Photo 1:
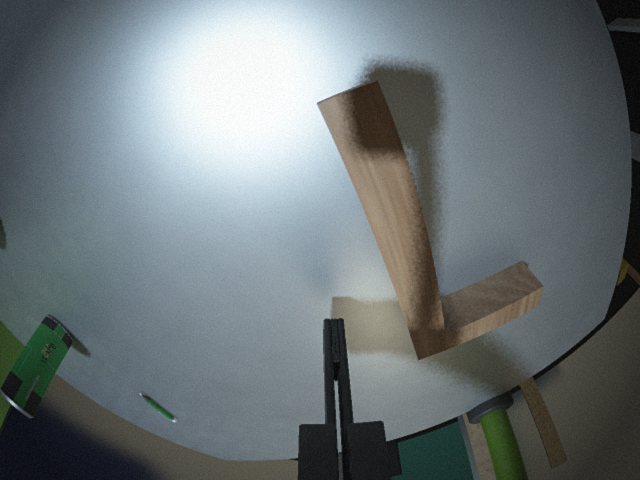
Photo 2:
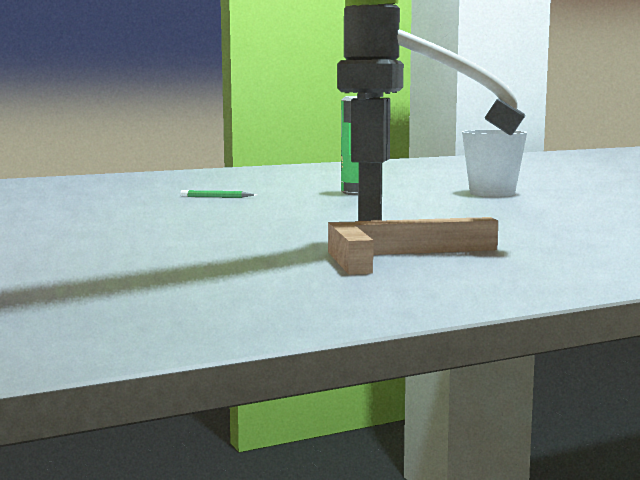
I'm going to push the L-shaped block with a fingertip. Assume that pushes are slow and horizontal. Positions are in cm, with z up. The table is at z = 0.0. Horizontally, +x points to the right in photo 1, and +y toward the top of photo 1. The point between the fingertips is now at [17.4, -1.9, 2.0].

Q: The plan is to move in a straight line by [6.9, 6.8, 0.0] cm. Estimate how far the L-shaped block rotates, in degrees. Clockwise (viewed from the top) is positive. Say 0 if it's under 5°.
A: 33
